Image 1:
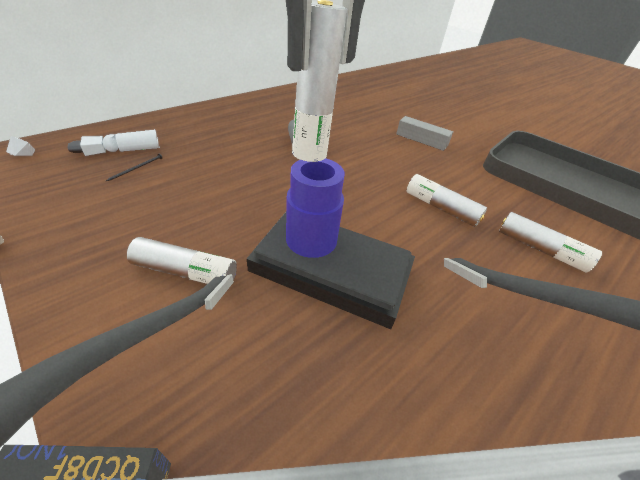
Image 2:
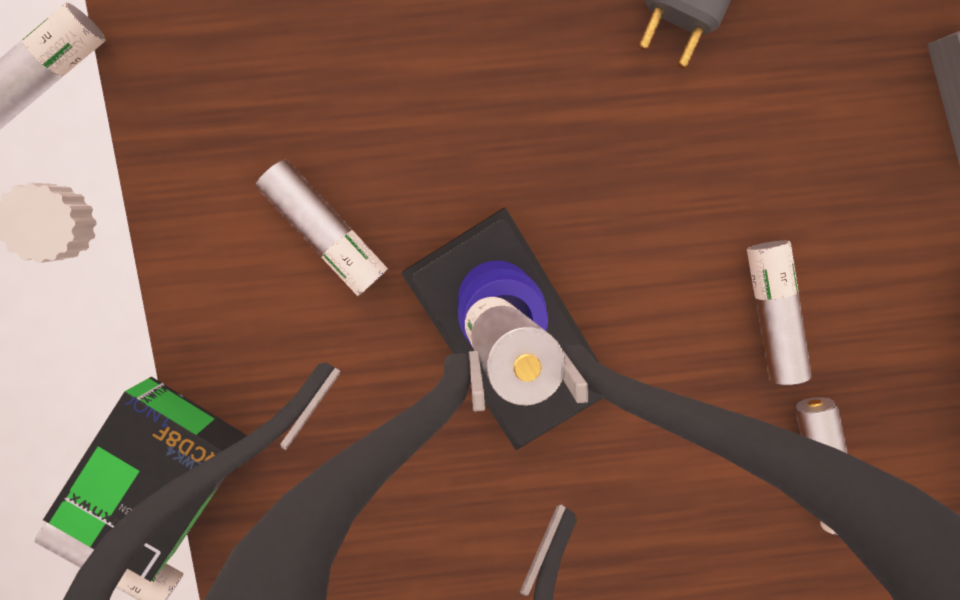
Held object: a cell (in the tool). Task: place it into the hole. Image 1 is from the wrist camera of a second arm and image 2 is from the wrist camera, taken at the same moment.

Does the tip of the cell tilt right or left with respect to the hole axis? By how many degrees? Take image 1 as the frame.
Left, 2°
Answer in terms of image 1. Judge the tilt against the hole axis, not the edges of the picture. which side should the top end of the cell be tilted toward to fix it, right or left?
left
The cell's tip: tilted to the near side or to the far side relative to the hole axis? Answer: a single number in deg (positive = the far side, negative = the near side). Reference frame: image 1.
-4
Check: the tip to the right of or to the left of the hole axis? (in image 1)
Left
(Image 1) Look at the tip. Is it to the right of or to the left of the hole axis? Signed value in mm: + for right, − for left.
-5.3
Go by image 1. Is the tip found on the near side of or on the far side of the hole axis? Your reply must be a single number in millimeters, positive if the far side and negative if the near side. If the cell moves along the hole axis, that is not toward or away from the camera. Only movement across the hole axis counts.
-2.2
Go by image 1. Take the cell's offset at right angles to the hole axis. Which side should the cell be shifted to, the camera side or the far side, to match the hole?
The far side, 2.2 mm.
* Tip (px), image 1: [309, 154]
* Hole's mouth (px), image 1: [317, 170]
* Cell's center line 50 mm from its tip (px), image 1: [320, 46]
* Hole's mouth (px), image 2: [505, 321]
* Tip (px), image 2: [491, 323]
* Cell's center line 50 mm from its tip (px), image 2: [516, 353]
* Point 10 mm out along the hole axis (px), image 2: [508, 327]
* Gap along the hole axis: 10.9 mm
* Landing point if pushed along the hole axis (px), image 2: [490, 318]
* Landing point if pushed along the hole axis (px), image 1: [308, 172]
